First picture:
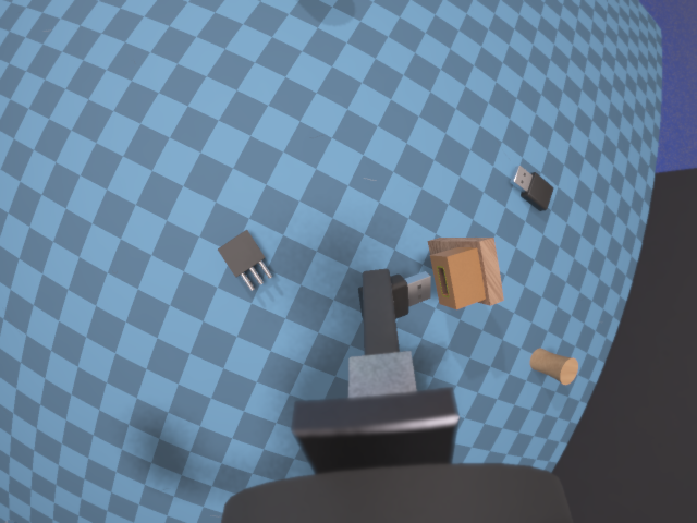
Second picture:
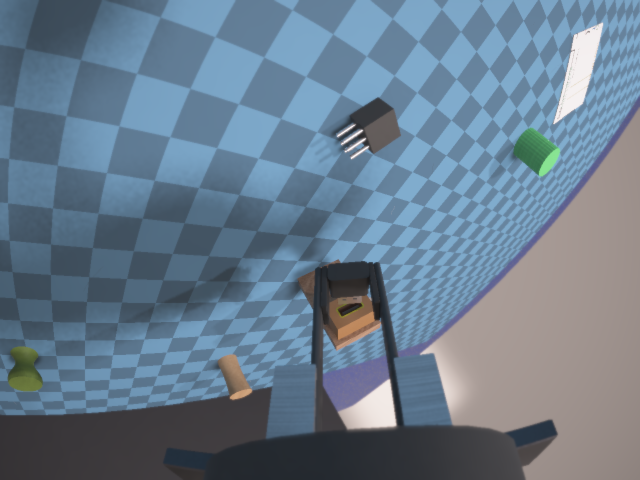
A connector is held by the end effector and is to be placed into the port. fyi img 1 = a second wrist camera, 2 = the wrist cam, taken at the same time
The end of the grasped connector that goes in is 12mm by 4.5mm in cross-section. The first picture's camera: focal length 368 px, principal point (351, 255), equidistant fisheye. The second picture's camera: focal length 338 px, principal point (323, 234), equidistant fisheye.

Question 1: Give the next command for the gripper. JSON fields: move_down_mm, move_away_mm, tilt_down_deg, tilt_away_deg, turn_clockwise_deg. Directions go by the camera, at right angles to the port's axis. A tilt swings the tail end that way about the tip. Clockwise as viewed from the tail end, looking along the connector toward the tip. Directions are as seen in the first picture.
{"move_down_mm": 0.6, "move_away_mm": -1.2, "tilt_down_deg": -3, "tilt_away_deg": 1, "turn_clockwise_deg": -26}
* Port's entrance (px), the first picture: (443, 281)
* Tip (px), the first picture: (428, 284)
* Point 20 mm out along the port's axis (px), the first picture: (401, 294)
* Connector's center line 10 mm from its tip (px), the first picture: (408, 292)
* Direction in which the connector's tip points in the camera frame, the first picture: [0.92, -0.29, 0.26]
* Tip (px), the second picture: (349, 299)
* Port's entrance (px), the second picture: (350, 307)
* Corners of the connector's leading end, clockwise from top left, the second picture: (337, 296), (360, 294), (361, 302), (337, 304)
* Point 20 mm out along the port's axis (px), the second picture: (350, 289)
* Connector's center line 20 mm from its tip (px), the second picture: (348, 281)
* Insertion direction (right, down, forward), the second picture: [0.05, 0.61, 0.79]
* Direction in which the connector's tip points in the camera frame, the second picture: [0.09, 0.57, 0.81]
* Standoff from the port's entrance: 6.6 mm
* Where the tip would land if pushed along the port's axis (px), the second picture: (349, 305)
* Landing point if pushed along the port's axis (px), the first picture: (441, 280)
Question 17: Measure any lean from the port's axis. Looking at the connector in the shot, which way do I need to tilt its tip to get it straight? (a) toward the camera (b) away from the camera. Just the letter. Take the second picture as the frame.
a
